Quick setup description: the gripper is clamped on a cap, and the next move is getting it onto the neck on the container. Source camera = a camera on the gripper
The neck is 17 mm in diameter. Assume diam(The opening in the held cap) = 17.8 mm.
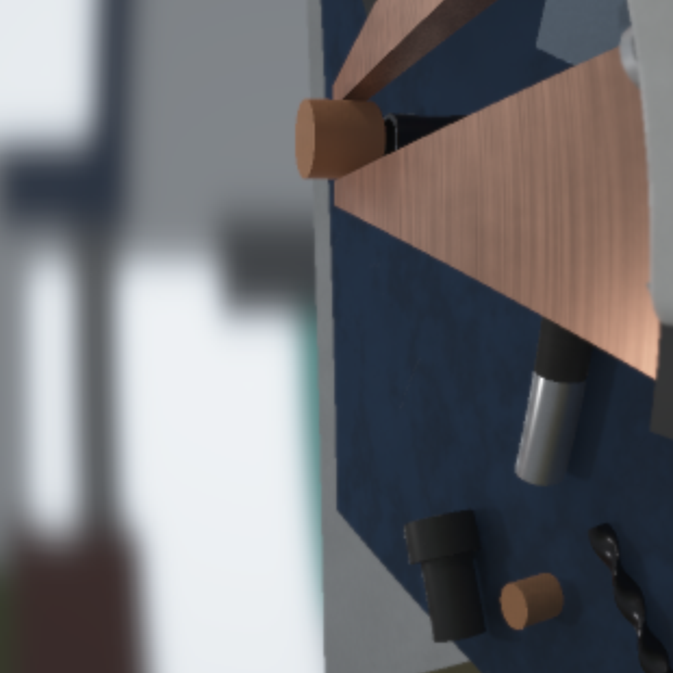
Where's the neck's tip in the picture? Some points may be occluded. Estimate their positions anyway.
(387,142)
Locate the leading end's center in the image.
(370,140)
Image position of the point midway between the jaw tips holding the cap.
(343,145)
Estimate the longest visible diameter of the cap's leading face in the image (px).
77 px
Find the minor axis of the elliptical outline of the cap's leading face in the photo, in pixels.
28 px
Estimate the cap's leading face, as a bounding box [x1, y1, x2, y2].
[357, 101, 386, 178]
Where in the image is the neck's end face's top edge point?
(388,113)
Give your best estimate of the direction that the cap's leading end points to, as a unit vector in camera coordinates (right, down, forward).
[0.97, -0.04, 0.24]
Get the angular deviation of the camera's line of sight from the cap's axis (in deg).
69°
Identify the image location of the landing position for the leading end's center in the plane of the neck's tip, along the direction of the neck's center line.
(395,141)
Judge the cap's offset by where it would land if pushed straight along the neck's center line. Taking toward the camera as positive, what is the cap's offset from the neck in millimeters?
6.8 mm
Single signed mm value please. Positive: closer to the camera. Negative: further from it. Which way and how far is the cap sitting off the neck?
6.8
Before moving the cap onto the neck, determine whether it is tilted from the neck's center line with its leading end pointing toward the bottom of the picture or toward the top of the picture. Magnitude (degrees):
up, 2°
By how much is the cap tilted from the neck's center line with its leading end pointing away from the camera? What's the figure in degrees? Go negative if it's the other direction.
3
